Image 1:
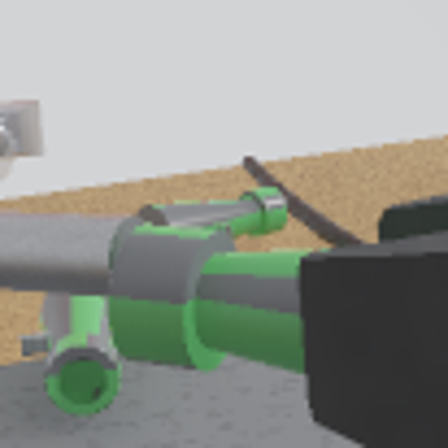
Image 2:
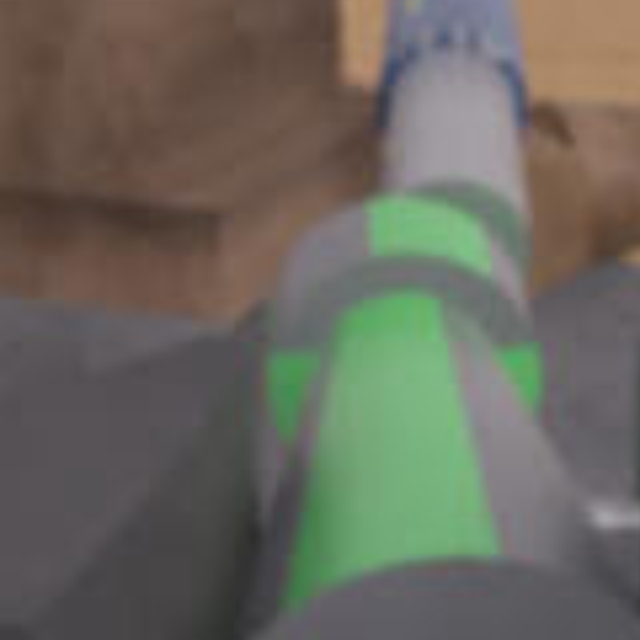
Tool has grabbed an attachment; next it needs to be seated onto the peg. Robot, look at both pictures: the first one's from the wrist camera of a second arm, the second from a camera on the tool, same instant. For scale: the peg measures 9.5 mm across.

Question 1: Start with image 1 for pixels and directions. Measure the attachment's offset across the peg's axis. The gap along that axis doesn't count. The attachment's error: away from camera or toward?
Toward the camera.
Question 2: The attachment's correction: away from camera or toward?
Away from the camera.
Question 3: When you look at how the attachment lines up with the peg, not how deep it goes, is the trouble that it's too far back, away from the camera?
No
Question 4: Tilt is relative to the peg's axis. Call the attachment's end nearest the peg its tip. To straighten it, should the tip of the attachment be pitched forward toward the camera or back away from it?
The tip should be pitched back away from the camera.
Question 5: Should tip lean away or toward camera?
away
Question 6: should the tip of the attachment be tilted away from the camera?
yes
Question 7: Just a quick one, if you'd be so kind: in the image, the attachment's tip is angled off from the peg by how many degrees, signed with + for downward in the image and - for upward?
-2°
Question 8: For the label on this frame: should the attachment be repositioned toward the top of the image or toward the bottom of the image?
Top
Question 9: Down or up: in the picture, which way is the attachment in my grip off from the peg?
down
